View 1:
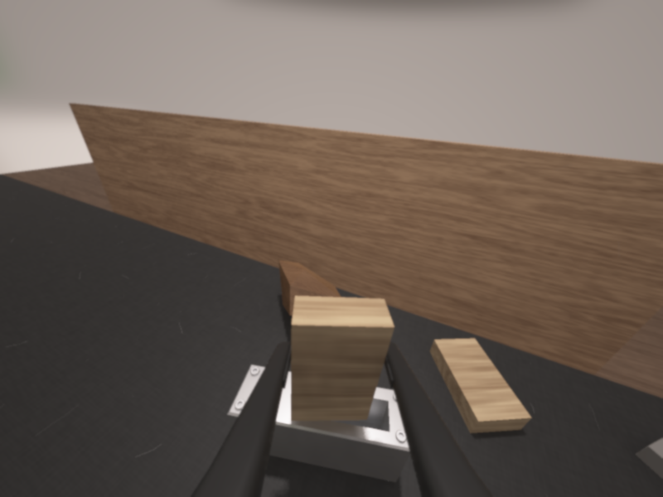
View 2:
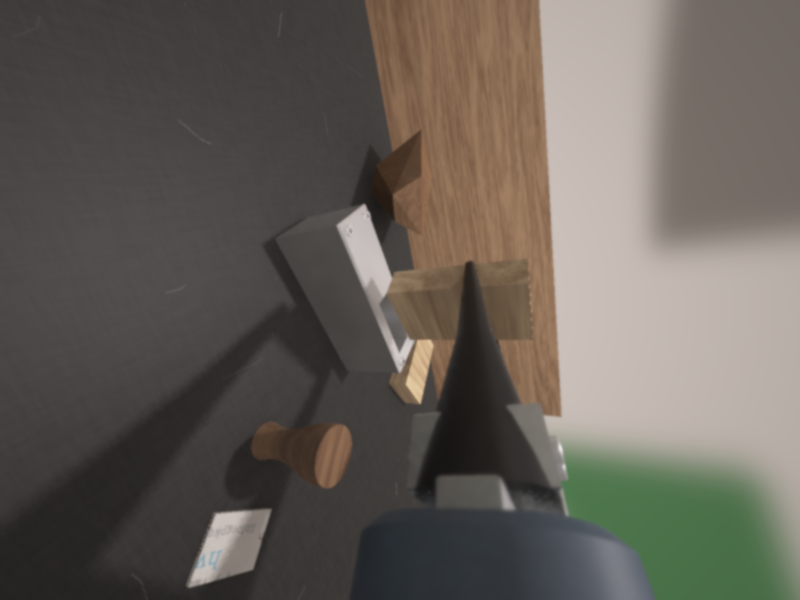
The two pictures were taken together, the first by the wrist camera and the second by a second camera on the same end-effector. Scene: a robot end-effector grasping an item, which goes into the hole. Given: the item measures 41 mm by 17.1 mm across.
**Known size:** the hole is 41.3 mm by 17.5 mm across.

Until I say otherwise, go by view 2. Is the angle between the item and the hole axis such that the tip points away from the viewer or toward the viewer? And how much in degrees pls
2 degrees toward
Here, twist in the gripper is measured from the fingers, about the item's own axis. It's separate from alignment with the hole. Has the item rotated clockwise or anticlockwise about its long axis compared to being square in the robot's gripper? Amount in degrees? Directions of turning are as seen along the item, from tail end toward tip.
3 degrees anticlockwise
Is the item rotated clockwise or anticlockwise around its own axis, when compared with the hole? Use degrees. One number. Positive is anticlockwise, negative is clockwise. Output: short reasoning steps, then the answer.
Across its tip, its midline runs from (398,318) to (405,297)
Matched to the hole, that would run from (398,316) to (406,299)
So it's rolled about 11° anticlockwise
Answer: 11
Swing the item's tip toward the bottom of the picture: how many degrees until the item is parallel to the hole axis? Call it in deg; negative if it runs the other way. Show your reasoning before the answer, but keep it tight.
Tip at (402,307)
50 mm back along its center line: (489,303)
If it were straight, that would be at (488,302)
The difference has a component of 0.4 px toward the bottom of the picture
At about 1.91 px/mm, that's 0.4 / 1.91 = 0.2 mm
Its tail end leans asin(0.2 / 50) = 0° that way
Answer: 0
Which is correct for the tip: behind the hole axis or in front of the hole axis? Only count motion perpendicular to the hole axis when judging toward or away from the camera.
In front
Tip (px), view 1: (328,403)
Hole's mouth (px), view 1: (354,409)
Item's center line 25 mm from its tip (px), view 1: (332,376)
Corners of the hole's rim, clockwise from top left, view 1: (323,388), (388,400), (390,432), (318,418)
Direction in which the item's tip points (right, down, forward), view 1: [-0.09, 0.87, 0.48]
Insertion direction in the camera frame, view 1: [-0.06, 0.86, 0.50]
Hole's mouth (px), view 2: (394,321)
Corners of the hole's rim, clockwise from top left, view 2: (389,288), (407,336), (399,354), (379,304)
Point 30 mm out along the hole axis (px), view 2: (437,320)
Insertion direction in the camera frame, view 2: [-0.90, 0.06, 0.44]
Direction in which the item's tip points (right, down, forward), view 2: [-0.91, 0.05, 0.41]
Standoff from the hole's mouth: 13.4 mm
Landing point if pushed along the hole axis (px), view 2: (382,308)
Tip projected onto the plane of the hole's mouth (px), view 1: (327,416)
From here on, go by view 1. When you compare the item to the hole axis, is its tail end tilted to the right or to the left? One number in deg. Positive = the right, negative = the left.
1
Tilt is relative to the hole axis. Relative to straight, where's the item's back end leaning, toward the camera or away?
It's leaning away from the camera.
